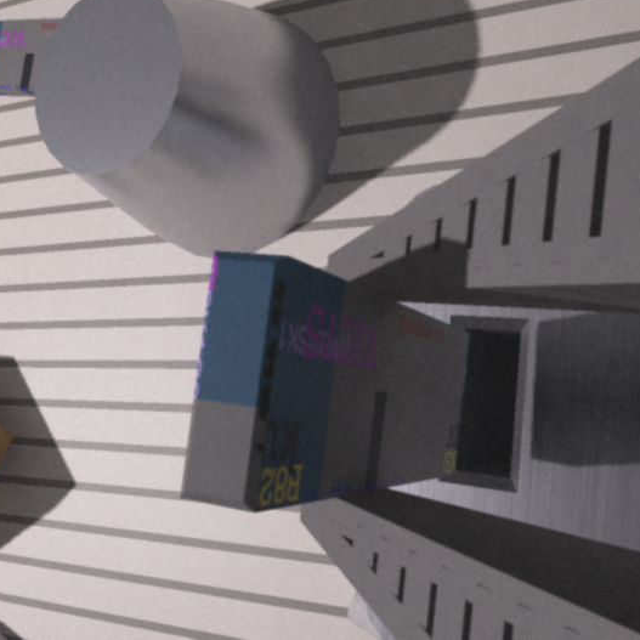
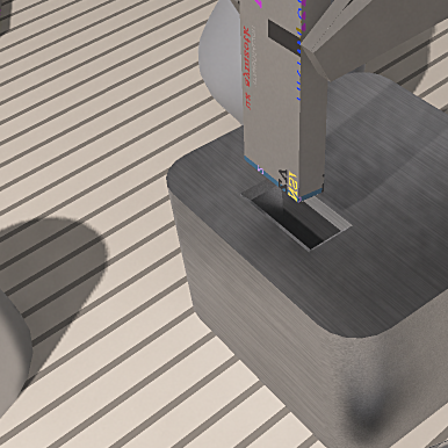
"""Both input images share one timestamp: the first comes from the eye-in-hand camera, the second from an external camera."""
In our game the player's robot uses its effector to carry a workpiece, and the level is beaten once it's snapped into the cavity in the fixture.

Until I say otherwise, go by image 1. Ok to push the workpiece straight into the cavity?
No. Tilt the workpiece's back end 7° farther from the camera, pivoting on its tip. Move the workpiece 2.8 mm closer to the camera. Then slide it straight in.

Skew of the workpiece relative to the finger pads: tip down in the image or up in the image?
Down

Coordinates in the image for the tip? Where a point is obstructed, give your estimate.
[440, 400]

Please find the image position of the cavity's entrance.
[483, 401]

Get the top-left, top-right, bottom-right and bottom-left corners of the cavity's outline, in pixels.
[460, 327], [517, 330], [506, 479], [449, 471]

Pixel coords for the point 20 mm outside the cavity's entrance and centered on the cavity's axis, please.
[437, 401]

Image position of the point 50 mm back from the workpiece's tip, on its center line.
[314, 386]

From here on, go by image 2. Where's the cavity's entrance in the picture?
[294, 209]

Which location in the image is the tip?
[283, 178]

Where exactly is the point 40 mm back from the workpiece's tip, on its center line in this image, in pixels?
[283, 21]

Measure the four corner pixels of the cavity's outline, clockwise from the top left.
[250, 194], [280, 177], [341, 225], [310, 243]

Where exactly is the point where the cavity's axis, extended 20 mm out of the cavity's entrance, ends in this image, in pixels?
[289, 146]

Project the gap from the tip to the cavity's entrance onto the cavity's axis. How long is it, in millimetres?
11.9 mm

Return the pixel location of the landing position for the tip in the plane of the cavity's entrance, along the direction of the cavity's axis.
[286, 214]

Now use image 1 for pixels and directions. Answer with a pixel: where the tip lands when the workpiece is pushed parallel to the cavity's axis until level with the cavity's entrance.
[467, 401]

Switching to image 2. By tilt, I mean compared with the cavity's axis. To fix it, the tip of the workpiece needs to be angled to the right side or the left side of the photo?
It needs to be angled to the right side.

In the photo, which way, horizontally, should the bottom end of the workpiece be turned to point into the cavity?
Right
